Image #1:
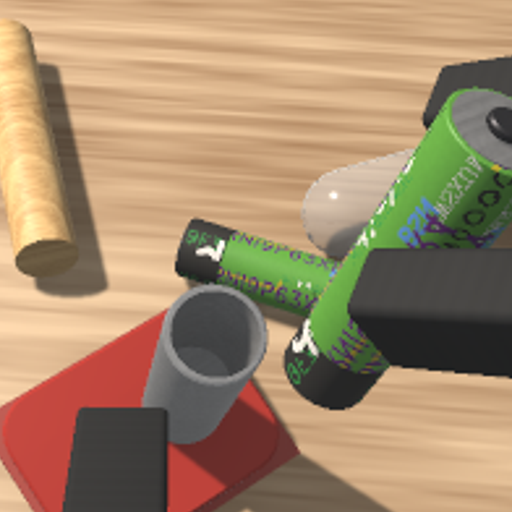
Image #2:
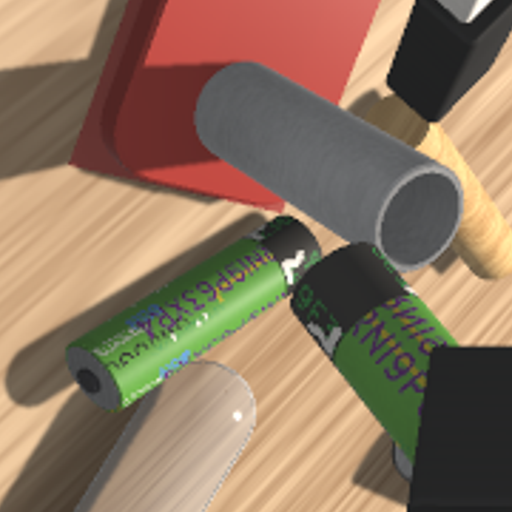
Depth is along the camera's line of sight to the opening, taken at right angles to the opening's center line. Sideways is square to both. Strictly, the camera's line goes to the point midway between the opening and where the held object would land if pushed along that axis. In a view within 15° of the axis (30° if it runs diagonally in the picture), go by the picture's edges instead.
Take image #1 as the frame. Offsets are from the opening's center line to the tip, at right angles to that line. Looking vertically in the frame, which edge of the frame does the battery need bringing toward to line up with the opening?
The top edge

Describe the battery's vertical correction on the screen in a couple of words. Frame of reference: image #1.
Move it up

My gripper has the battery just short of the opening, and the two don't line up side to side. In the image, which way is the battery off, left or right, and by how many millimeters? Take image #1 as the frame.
Right, 16.7 mm

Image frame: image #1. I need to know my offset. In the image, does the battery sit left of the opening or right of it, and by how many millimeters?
Right of it, 16.7 mm

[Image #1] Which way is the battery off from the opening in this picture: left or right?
right

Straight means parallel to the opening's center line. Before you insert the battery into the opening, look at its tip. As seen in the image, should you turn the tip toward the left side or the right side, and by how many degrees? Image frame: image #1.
The right side, 10 degrees

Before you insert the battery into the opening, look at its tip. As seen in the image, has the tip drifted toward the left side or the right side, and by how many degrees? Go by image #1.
The left side, 10 degrees

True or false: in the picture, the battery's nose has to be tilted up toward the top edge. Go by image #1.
True

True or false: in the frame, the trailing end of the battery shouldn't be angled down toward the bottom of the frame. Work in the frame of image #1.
False

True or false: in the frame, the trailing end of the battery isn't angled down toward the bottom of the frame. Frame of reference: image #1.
True
